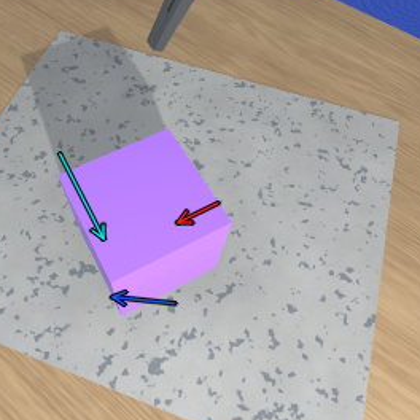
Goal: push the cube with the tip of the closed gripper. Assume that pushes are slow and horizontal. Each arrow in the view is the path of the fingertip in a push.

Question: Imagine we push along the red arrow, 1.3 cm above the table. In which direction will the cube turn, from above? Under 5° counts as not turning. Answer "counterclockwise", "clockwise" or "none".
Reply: none
